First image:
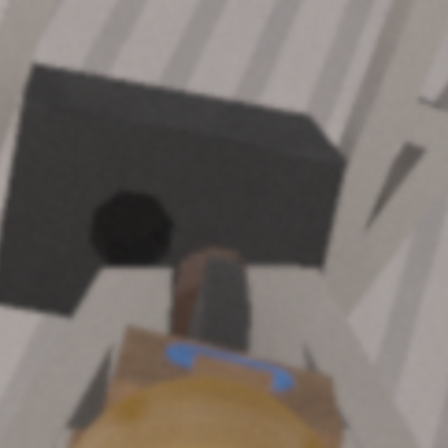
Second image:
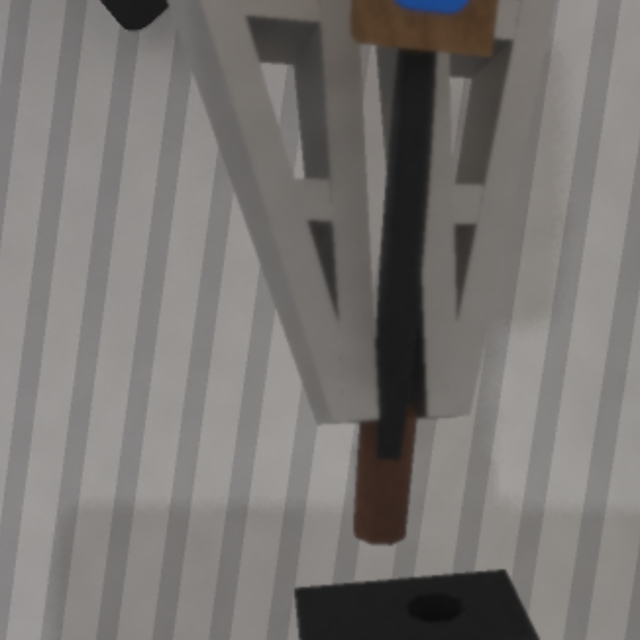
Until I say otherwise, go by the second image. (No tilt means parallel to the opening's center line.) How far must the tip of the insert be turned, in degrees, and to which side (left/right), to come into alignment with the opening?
6 degrees, right
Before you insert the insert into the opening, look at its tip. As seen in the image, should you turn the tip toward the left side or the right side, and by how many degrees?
The right side, 6 degrees
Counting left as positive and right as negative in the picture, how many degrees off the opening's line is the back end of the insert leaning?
-6°
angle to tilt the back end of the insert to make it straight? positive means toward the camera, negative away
-2°
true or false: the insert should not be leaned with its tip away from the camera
true
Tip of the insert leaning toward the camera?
No
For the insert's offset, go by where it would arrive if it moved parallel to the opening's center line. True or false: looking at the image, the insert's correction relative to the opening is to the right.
True
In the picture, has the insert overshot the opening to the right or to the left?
It has overshot to the left.
